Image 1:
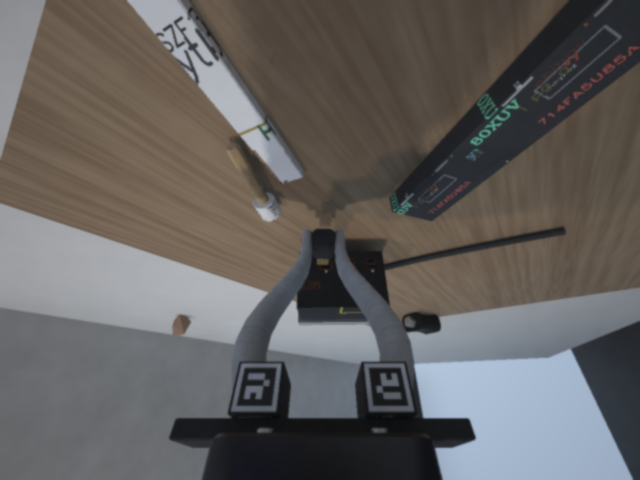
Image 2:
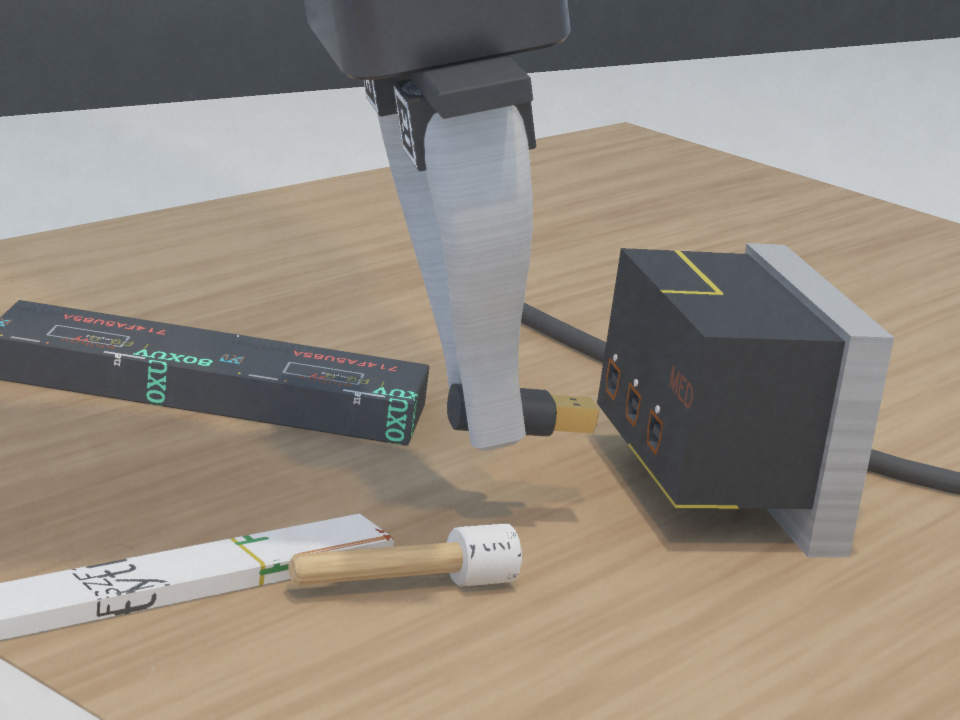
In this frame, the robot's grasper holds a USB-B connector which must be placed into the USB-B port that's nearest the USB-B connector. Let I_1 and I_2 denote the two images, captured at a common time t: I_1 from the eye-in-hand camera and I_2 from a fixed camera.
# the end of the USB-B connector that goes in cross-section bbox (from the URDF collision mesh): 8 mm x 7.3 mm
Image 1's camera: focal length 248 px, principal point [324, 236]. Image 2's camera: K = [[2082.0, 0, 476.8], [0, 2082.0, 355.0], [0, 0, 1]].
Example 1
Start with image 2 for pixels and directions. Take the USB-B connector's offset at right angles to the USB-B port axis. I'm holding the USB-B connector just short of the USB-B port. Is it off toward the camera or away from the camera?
It's off toward the camera.
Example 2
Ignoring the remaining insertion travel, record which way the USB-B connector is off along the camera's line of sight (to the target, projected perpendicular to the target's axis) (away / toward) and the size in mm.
Toward, 4.6 mm
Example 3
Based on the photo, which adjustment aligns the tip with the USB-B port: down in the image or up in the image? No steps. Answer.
down
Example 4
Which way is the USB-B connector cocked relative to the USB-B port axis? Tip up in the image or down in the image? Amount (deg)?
3 degrees down
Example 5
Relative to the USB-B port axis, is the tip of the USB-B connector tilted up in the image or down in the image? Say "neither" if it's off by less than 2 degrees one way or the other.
down
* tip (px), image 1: [322, 259]
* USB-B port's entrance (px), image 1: [326, 263]
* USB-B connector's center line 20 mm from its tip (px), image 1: [323, 247]
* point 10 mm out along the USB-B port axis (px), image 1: [326, 258]
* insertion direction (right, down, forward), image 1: [0.00, 0.51, 0.86]
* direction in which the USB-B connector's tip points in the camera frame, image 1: [-0.03, 0.48, 0.88]
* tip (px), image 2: [593, 416]
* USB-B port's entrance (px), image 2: [654, 432]
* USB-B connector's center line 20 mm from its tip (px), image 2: [519, 411]
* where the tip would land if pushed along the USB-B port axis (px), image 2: [660, 418]
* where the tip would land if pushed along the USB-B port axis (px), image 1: [322, 269]
